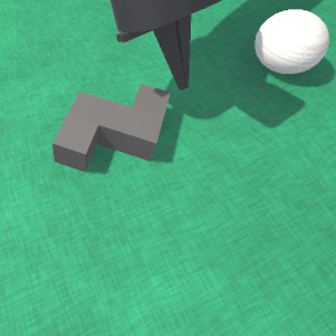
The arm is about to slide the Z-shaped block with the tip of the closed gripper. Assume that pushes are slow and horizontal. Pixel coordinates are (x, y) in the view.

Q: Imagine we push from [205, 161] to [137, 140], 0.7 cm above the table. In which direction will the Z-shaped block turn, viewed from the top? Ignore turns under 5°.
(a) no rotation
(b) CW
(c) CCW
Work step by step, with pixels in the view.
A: In the view, it goes mostly left.
The center of mass is at [114, 125]. Projected to the push's height, it's at [113, 130].
The push's line passes through the center of mass.
Pushing left, through the center of mass, slides it with almost no turn.
Answer: a
